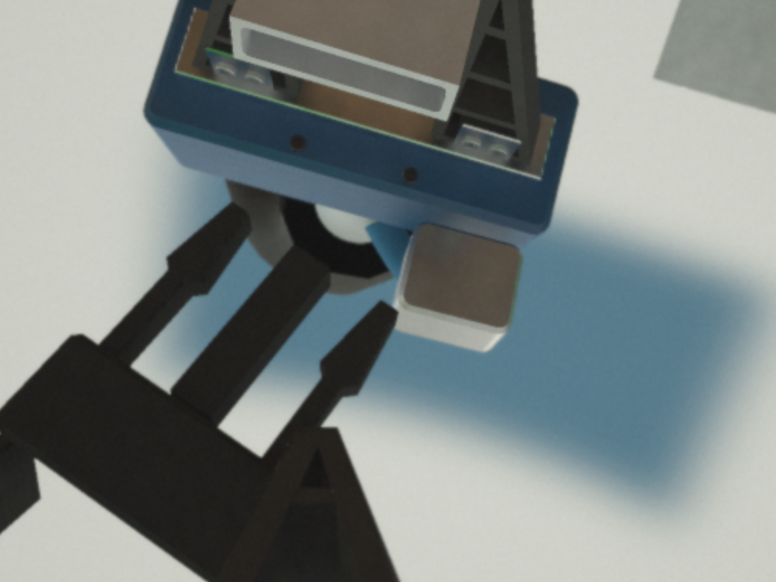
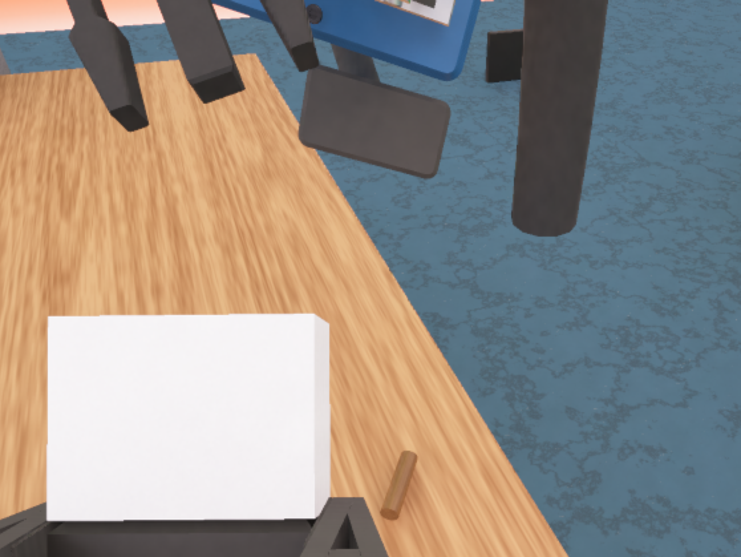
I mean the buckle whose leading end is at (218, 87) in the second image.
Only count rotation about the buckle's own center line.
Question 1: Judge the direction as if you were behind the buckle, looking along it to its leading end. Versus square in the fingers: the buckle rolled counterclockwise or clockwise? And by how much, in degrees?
Clockwise, 12°
